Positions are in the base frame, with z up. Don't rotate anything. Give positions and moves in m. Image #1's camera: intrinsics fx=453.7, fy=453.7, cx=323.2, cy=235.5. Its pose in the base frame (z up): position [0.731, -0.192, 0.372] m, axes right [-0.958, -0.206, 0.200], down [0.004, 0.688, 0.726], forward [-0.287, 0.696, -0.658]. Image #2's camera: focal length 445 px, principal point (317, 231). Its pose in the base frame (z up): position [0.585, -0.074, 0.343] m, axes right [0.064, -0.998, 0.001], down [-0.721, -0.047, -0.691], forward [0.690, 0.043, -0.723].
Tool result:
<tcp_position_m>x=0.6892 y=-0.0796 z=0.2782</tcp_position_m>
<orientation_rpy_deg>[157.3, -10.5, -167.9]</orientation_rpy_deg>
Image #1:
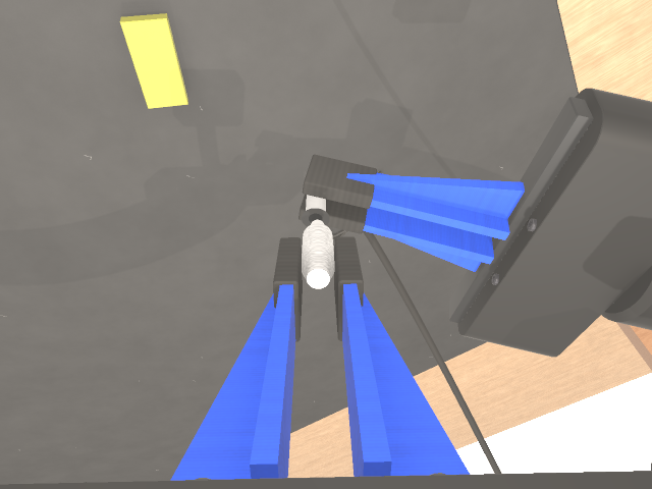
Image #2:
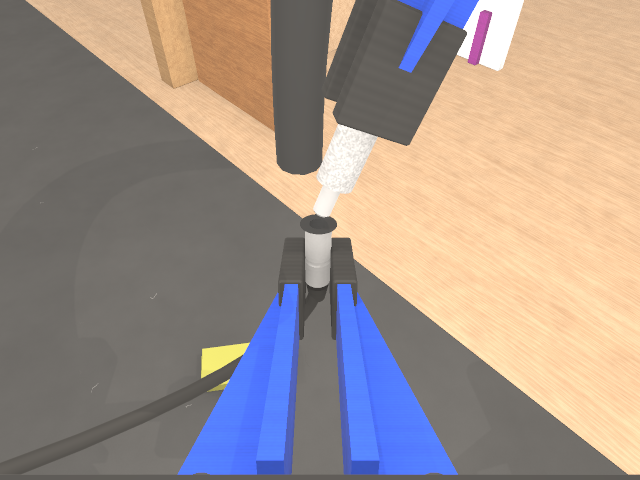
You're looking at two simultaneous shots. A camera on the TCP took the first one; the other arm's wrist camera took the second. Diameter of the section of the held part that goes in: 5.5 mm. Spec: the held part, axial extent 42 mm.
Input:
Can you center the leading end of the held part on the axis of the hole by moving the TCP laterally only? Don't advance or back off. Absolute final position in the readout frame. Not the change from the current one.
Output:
x=0.6900 y=-0.0790 z=0.2780
